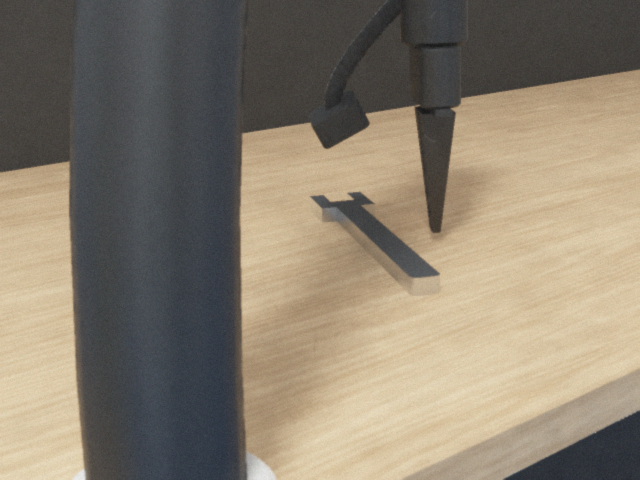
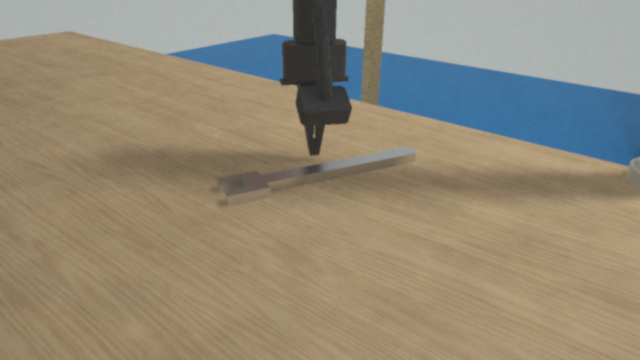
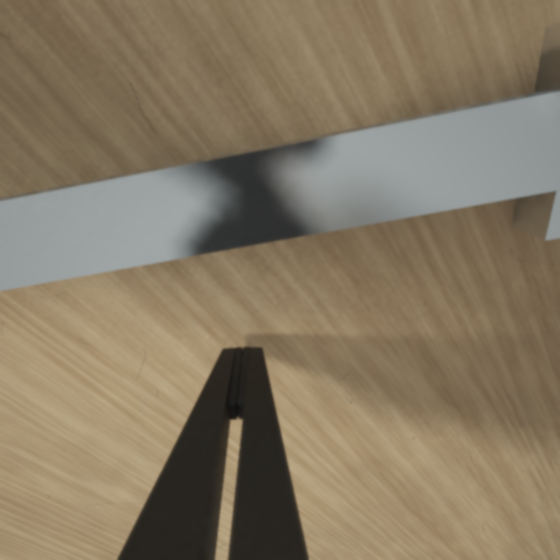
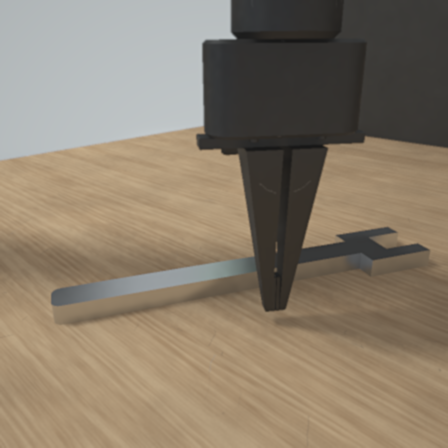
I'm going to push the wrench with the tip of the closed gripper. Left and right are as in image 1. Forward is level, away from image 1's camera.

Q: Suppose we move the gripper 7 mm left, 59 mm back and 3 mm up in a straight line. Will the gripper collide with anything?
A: No
